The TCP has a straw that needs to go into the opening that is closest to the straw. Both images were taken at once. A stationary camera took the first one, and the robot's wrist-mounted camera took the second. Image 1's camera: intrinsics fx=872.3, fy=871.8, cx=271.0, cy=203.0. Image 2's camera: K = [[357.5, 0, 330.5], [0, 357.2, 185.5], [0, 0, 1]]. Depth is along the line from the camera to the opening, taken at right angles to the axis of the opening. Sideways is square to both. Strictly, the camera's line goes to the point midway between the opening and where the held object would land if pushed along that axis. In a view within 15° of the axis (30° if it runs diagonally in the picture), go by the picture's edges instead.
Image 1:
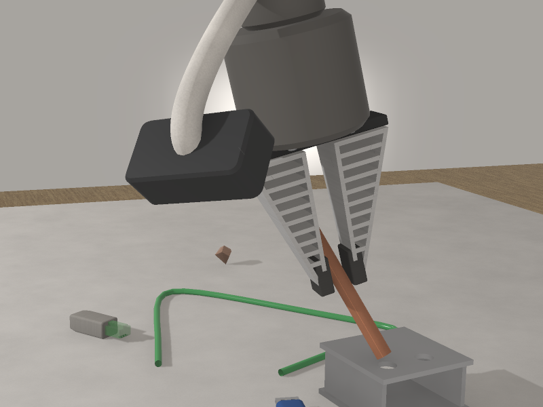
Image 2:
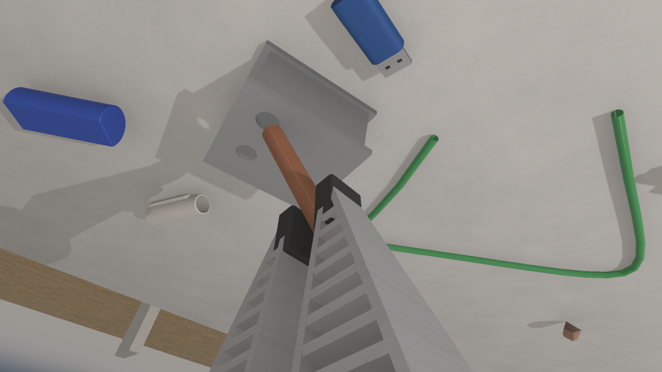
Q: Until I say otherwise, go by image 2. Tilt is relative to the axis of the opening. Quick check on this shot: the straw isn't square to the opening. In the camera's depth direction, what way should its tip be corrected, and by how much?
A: Toward the camera, 16°

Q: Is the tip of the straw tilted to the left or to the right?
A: The tip is tilted to the left.

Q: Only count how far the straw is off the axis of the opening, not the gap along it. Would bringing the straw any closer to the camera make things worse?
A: No

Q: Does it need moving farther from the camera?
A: No.

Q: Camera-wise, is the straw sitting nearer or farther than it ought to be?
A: farther

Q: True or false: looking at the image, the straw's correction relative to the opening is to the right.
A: False

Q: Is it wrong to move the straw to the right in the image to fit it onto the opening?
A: Yes
